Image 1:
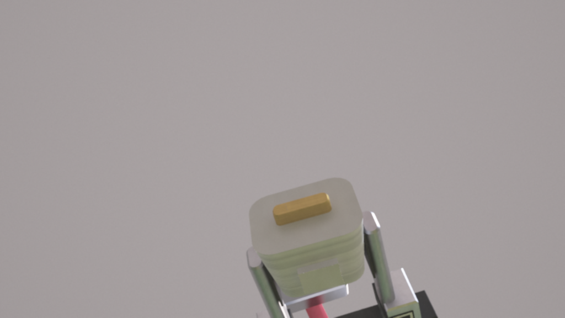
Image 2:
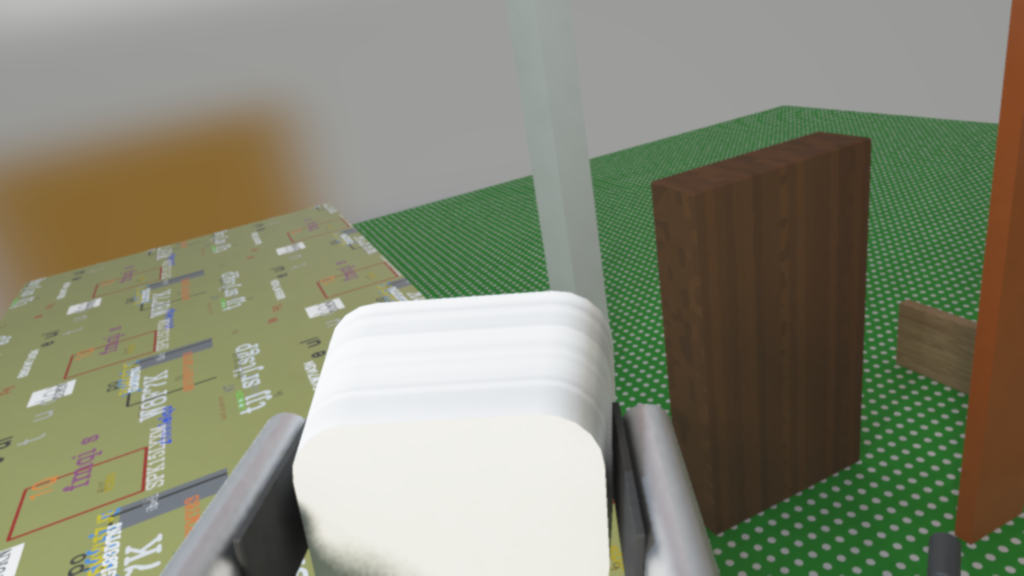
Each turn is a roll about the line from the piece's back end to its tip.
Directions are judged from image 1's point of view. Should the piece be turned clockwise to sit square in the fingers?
no

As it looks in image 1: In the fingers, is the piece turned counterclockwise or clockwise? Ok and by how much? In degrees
2 deg clockwise
